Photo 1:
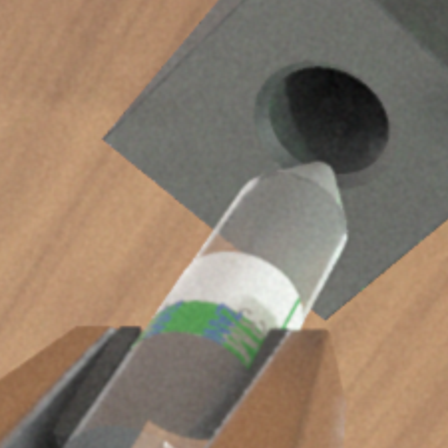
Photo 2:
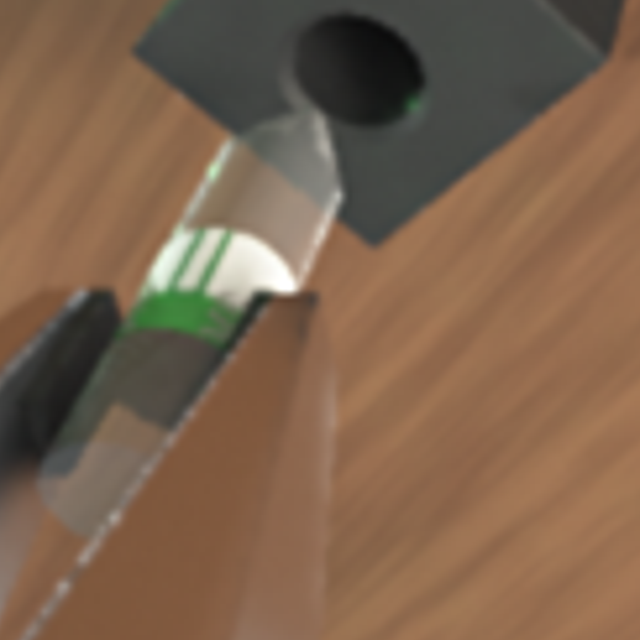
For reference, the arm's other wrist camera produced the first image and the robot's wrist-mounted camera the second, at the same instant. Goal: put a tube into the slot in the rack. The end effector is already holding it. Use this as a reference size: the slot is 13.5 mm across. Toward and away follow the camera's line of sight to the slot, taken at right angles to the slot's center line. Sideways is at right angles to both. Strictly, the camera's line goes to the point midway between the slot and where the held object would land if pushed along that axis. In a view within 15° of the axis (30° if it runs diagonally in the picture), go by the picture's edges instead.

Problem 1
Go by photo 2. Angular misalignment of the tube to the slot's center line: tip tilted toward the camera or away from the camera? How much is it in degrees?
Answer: Toward, 1°
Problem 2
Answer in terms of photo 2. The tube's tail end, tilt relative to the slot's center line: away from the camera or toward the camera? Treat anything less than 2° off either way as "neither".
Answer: neither
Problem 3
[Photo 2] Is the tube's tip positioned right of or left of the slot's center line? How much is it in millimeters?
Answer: Left, 2.0 mm
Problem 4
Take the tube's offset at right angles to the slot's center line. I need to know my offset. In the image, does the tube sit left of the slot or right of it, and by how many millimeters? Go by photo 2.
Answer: Left of it, 2.0 mm
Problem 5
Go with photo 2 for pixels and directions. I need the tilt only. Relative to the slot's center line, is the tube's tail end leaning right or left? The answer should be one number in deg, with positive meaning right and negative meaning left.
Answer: 1
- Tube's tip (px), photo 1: x=320, y=173
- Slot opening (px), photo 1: x=326, y=126
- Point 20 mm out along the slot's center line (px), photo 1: x=269, y=222
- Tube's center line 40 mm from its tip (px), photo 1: x=181, y=402
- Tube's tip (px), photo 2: x=309, y=119
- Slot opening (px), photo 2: x=355, y=78
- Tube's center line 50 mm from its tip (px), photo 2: x=119, y=493
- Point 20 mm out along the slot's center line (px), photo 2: x=298, y=186
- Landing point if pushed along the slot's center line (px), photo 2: x=335, y=72
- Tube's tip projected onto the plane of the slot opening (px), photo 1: x=344, y=132
